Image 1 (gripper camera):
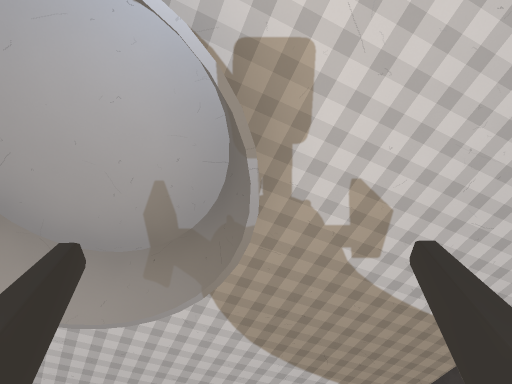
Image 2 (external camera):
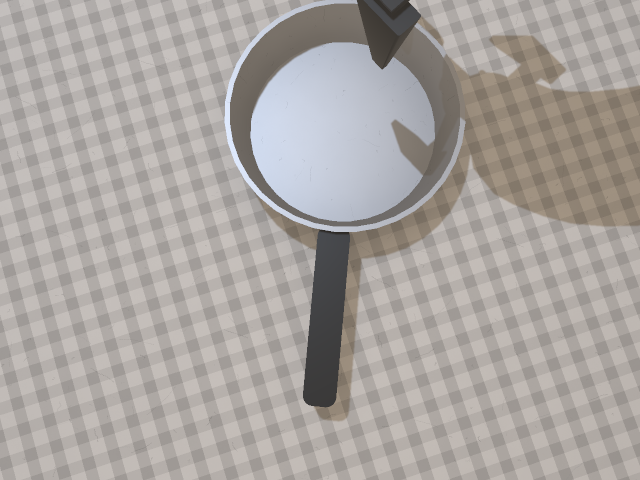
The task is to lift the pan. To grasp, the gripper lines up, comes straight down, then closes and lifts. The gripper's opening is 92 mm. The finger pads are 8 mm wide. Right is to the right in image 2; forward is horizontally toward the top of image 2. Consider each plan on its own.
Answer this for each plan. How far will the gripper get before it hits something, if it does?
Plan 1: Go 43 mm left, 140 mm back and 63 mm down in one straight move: About 107 mm
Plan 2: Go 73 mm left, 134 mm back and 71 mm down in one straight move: About 111 mm
